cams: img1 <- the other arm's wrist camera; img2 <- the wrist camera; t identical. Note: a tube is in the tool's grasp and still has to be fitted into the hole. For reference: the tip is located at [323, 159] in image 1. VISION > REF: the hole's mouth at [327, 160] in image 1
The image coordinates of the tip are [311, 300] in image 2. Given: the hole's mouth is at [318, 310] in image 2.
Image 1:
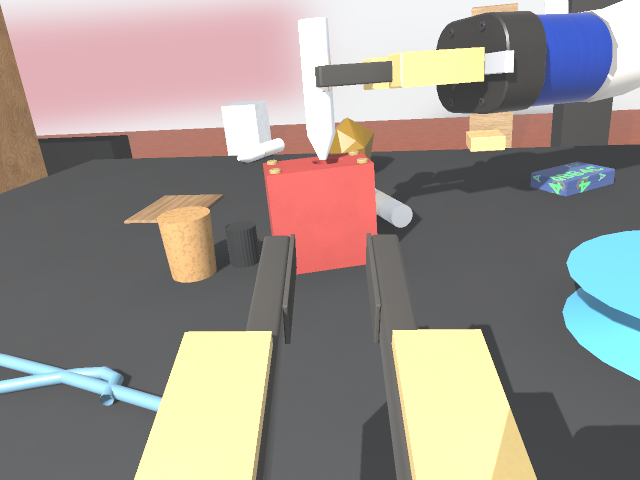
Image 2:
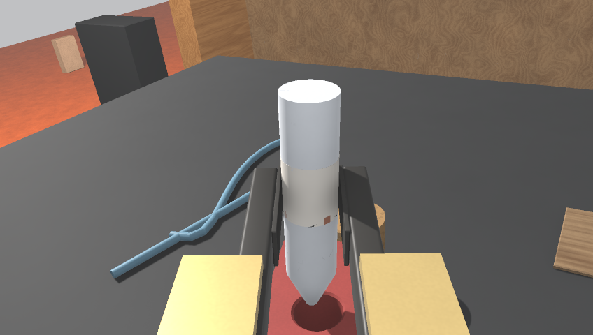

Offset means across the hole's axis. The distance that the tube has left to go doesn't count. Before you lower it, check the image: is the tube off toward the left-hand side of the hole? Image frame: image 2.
Yes

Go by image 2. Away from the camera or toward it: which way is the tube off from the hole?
away

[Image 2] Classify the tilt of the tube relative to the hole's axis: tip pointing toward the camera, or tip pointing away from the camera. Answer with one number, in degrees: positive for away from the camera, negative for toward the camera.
2

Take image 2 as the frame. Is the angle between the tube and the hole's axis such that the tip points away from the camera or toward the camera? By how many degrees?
away, 2 degrees

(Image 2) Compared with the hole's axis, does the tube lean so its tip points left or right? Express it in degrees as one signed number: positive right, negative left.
-5

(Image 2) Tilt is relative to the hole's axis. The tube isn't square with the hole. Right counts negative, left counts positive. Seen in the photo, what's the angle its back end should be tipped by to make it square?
5°
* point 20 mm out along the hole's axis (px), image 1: [324, 127]
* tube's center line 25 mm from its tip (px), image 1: [320, 116]
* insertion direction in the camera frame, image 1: [0.08, 0.93, 0.36]
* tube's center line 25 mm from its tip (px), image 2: [310, 245]
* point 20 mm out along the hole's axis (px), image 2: [312, 265]
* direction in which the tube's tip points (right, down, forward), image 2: [0.02, 0.85, 0.52]
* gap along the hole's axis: 1.4 mm
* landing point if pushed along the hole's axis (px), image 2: [312, 303]
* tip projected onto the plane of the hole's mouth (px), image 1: [323, 162]

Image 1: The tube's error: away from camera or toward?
Toward the camera.

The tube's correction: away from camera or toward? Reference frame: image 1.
Away from the camera.
